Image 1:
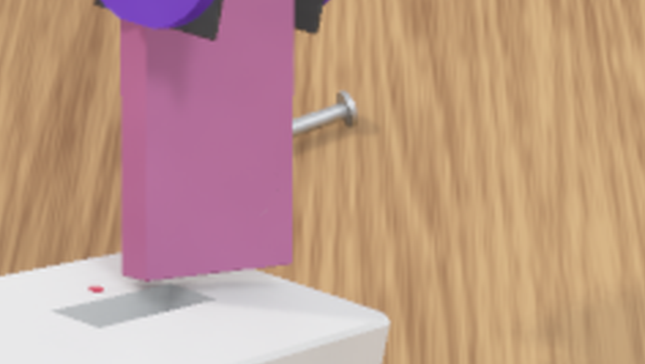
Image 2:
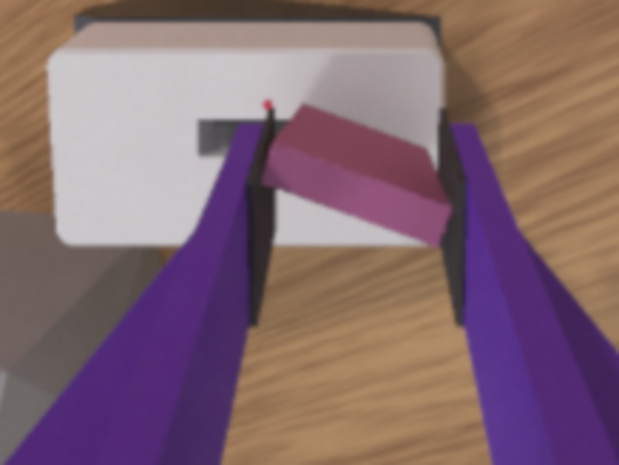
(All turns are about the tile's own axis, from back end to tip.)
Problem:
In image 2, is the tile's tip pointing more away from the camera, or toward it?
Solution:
away
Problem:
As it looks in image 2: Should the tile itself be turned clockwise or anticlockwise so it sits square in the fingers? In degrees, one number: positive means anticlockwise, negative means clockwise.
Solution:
20
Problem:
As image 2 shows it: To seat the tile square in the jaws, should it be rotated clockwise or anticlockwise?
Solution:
anticlockwise
